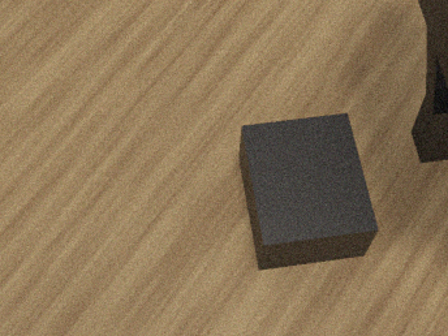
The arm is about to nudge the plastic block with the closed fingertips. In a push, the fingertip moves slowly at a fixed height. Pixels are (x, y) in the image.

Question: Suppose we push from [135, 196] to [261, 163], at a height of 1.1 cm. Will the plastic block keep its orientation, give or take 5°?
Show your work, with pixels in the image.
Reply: In the image, it goes mostly right.
The center of mass is at [303, 191].
The push's line passes above the center of mass.
Pushing right, above the center of mass, turns it clockwise.
Answer: No
